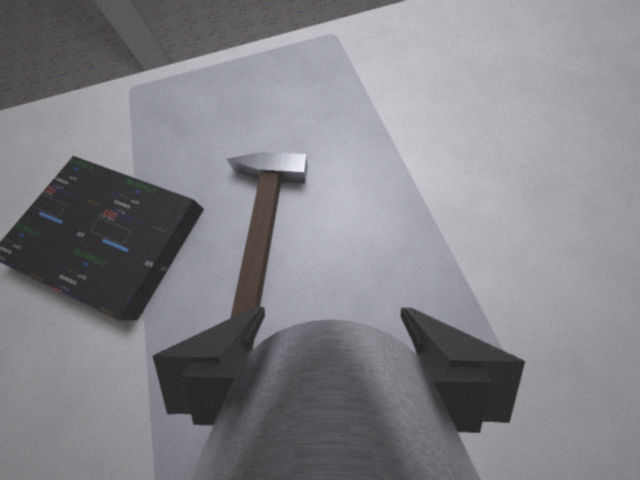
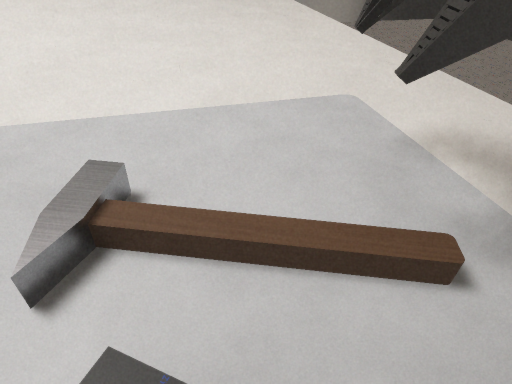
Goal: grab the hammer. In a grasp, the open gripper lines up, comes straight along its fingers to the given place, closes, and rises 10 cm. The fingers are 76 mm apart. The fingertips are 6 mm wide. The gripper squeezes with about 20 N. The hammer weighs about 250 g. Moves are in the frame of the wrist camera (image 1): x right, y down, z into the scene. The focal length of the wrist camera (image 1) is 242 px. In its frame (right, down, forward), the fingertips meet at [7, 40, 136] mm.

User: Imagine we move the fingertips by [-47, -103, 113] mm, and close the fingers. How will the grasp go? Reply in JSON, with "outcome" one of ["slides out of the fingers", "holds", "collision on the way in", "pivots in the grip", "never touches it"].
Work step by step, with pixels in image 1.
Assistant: Open fingertips: [244, 179] and [318, 178]
Their height above the table: 10 mm
Way in: clear.
The fingers overlap it by 9 mm from their tips.
Width at the pads: 45 mm
Once gripped, the pads press on it about 5° from head-on.
Weight: about 250 g
Center of mass: [272, 177]
The pads can hold that.
Answer: {"outcome": "holds"}

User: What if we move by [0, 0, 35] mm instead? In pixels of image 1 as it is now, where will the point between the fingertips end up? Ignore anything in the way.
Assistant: [329, 296]

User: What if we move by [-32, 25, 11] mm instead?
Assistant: [277, 347]

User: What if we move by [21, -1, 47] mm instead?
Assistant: [356, 291]

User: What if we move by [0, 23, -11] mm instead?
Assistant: [332, 361]
